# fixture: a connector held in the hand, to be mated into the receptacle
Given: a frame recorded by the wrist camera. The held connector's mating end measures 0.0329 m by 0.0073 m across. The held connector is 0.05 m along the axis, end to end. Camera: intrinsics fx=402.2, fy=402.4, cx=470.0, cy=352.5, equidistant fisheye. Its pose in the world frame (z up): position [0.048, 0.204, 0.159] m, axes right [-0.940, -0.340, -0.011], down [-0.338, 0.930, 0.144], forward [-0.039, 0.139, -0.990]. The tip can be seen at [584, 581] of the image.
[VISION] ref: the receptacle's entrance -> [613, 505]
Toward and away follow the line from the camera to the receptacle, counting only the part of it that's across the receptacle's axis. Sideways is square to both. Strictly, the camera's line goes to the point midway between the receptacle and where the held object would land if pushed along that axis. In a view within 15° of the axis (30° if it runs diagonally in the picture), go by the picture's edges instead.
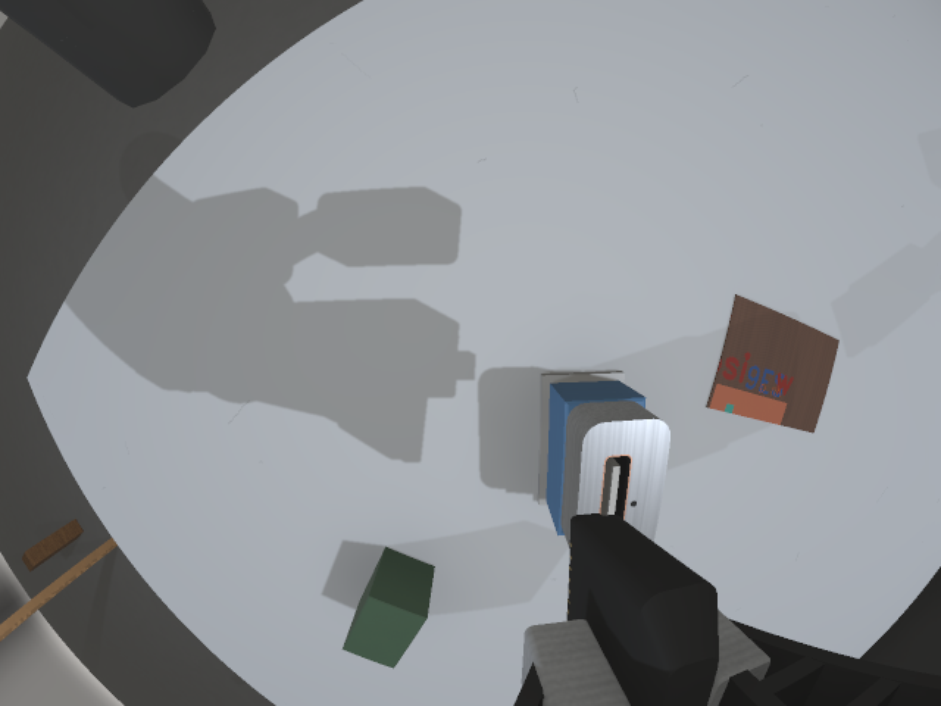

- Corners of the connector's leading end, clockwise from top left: [570, 515], [602, 512], [595, 637], [565, 641]
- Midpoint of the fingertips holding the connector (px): [615, 643]
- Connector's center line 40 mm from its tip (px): [651, 686]
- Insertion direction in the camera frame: [0.01, -0.14, 0.99]
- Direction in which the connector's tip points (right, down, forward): [0.01, 0.13, 0.99]

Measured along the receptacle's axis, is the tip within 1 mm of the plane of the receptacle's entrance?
No
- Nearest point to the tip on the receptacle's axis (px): [655, 573]
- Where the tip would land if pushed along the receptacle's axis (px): [557, 508]

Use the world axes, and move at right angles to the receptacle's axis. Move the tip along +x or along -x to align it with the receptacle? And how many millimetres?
-x, 17.0 mm

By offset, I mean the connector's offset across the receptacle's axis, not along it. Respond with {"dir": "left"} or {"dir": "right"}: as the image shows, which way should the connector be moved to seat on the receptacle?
{"dir": "right"}

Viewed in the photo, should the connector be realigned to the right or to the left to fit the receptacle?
Right

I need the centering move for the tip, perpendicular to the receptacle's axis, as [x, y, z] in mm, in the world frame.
[-17.0, -5.5, 0.0]

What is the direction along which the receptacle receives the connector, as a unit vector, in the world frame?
[0.00, 0.00, -1.00]

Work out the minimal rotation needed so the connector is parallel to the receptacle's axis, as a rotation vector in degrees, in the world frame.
[-15, -5, 0]

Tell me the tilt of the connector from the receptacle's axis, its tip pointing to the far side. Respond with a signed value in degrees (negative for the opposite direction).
14

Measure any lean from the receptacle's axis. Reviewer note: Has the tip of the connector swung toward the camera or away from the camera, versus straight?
The tip has swung 14° away from the camera.

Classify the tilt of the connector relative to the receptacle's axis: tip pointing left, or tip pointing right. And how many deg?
Left, 7 degrees

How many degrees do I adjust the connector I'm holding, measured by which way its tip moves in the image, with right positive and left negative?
7°

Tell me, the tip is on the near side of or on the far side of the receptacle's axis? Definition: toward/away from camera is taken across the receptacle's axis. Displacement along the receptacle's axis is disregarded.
Near side
